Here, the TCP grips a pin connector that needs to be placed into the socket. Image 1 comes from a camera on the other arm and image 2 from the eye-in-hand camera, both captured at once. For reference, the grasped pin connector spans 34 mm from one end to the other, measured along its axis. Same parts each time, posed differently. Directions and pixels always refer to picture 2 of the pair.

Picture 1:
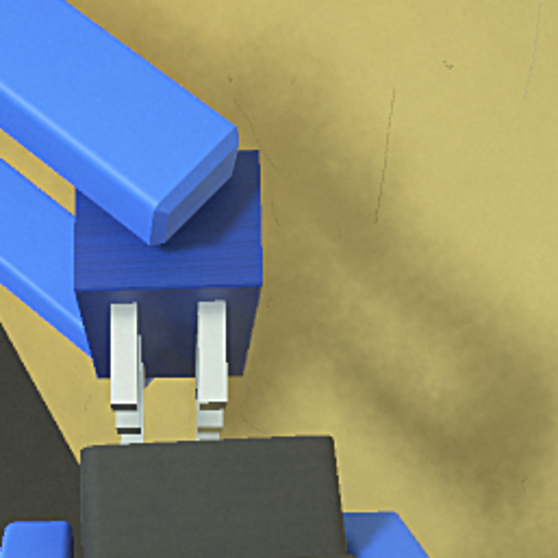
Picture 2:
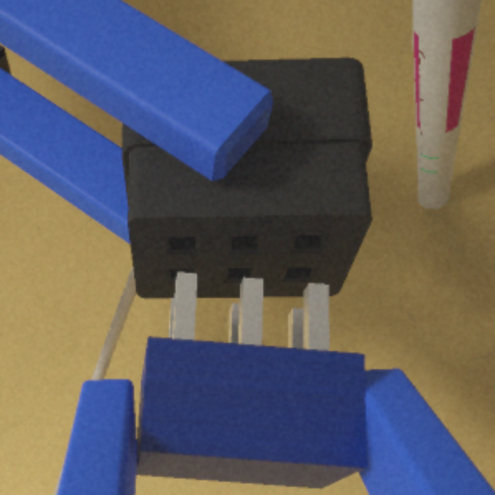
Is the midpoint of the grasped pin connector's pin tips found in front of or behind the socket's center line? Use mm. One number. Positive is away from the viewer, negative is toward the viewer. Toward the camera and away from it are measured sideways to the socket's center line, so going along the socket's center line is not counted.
-2.3
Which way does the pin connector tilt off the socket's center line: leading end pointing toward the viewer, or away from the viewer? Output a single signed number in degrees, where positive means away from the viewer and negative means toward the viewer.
-3
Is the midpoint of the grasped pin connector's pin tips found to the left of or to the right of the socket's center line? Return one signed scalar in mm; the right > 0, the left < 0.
0.3
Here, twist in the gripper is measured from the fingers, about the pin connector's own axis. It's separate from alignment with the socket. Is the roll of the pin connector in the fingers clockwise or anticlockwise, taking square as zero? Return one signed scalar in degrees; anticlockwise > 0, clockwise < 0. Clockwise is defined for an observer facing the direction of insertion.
-5
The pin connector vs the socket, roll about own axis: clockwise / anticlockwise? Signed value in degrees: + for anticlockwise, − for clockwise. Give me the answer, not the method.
-6
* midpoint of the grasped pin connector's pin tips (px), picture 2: (245, 295)
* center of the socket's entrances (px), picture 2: (242, 261)
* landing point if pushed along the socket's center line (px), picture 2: (243, 255)
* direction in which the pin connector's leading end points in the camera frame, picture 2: [0.07, -0.96, 0.28]

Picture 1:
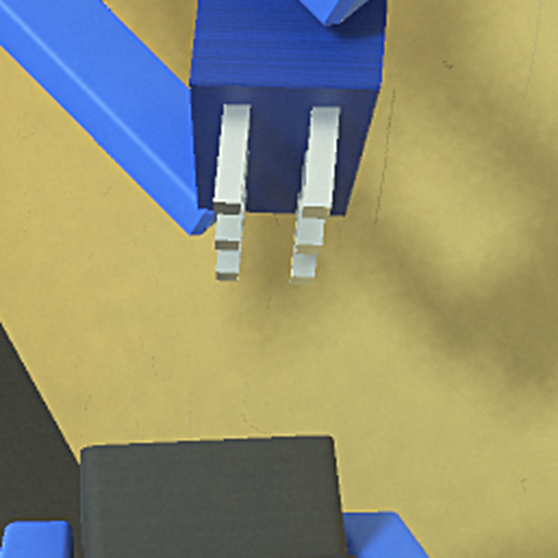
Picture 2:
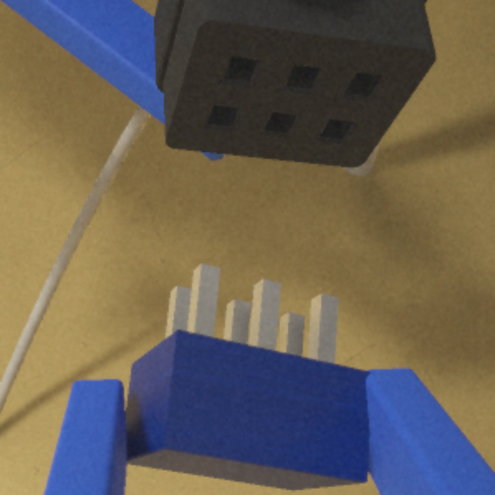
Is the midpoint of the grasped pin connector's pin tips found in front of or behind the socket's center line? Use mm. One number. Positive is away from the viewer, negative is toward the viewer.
10.1
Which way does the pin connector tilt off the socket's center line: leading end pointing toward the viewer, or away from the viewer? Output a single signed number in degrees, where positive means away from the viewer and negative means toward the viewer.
-6
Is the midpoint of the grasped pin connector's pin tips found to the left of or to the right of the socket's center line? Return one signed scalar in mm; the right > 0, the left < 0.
-11.0
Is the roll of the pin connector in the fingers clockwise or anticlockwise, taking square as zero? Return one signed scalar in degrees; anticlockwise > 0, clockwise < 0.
-21
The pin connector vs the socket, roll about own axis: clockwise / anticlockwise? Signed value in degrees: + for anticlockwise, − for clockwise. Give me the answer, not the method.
-8
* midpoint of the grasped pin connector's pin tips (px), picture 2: (252, 294)
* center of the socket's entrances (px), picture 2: (291, 103)
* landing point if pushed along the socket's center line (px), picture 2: (239, 148)
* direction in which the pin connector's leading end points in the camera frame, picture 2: [0.12, -0.96, 0.24]

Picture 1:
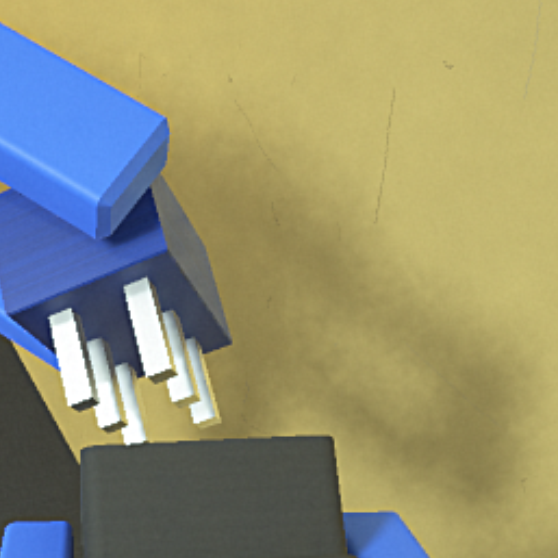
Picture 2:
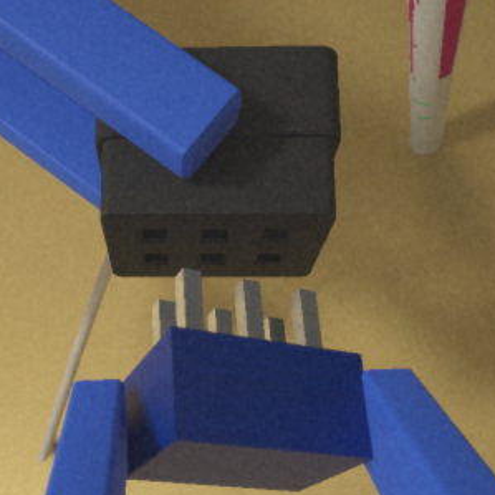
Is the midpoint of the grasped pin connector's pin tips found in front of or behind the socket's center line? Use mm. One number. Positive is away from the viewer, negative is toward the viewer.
-4.5
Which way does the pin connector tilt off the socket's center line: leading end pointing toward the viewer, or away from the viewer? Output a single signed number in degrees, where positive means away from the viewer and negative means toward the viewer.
9
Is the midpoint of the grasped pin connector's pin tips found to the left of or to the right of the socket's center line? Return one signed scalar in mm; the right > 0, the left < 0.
3.7
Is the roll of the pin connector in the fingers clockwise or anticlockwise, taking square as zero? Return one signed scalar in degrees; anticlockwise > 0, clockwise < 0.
-23
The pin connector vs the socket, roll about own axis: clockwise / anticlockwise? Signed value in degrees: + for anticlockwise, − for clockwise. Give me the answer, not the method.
-23
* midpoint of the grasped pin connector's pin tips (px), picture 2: (232, 299)
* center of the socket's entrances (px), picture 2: (213, 248)
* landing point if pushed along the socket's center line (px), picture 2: (231, 239)
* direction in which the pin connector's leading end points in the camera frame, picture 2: [-0.02, -0.93, 0.38]
